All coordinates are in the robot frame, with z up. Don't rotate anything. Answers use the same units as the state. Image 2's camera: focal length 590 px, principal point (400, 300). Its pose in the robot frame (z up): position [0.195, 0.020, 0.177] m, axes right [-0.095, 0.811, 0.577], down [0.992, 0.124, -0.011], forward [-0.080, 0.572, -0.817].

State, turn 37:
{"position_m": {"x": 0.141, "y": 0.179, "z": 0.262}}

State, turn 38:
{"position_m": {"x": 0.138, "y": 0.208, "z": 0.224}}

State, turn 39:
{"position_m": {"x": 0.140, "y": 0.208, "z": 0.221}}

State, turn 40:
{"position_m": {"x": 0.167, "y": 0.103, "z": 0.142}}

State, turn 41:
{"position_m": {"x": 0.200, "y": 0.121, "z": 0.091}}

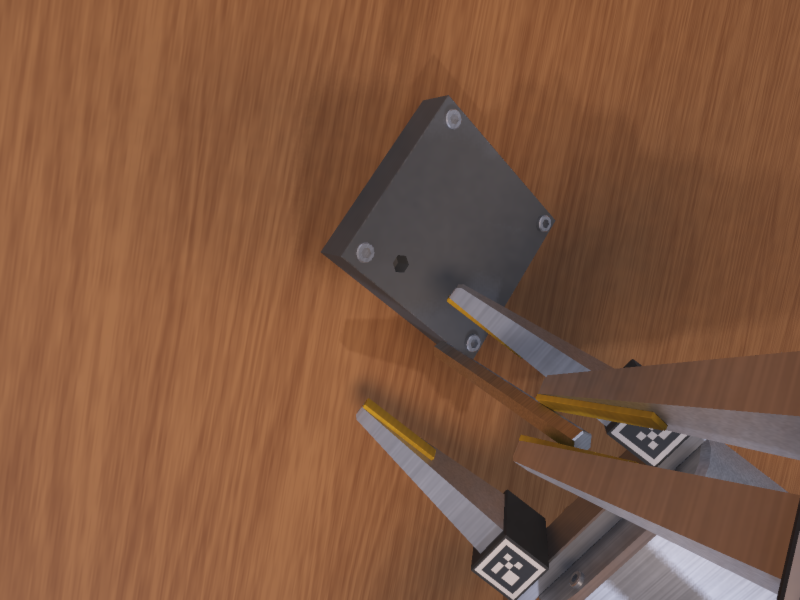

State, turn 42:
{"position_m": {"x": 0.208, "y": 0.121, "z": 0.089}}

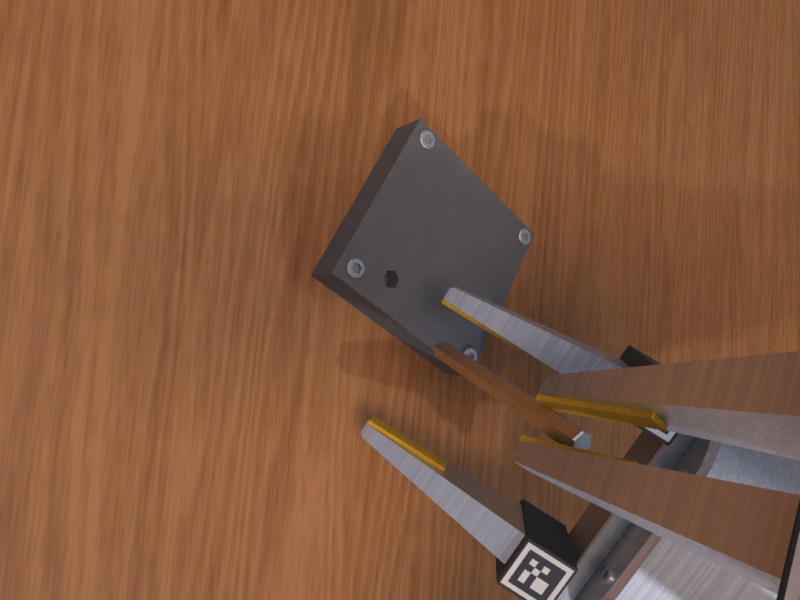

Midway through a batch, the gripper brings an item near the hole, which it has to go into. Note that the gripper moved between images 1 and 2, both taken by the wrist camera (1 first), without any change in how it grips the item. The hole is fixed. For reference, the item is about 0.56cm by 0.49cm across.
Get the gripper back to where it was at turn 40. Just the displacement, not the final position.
{"x": -0.041, "y": -0.018, "z": 0.053}
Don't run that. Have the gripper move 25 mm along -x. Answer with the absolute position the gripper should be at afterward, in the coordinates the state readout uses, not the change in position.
{"x": 0.183, "y": 0.121, "z": 0.089}
